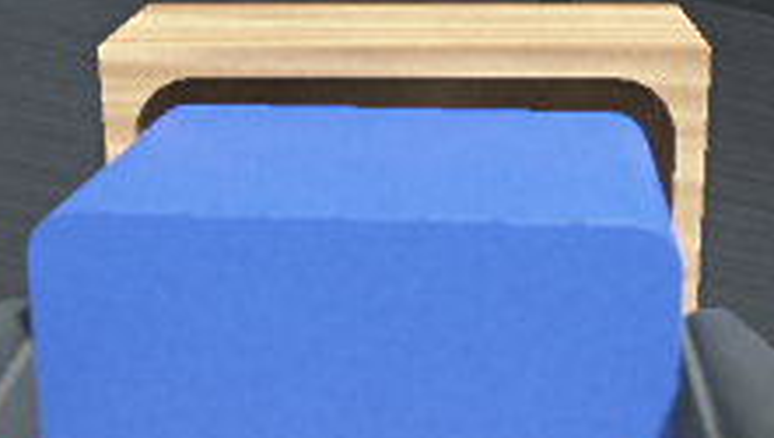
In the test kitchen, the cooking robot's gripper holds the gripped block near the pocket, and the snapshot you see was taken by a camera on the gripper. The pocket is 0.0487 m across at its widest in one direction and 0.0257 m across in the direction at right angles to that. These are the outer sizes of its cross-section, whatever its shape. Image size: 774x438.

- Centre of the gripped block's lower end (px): [399, 225]
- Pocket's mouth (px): [406, 218]
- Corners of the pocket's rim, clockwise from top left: [129, 76], [679, 77], [666, 352], [150, 351]
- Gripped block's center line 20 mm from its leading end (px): [381, 284]
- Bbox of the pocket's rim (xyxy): [129, 76, 679, 352]
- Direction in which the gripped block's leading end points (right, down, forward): [0.04, -0.36, 0.93]
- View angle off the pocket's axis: 15°
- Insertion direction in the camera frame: [0.00, -0.39, 0.92]

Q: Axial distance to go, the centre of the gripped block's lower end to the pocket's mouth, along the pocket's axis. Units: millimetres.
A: Hard to tell from nearly end-on: probably 0 to 14 mm. A look from the side would help.
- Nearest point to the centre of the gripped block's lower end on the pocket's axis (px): [406, 223]
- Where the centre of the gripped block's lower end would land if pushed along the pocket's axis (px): [400, 220]

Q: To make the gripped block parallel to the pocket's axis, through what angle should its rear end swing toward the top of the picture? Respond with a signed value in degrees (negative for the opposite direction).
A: -1

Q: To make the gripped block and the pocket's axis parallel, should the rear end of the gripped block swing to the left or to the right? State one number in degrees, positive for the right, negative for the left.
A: 2

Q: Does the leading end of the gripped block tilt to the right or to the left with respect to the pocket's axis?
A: Right

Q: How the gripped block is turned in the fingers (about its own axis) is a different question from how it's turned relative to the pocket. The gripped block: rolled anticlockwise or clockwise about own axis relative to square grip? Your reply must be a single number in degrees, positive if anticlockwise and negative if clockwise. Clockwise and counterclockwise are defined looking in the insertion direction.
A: 0
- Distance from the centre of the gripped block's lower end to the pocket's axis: 0.6 mm
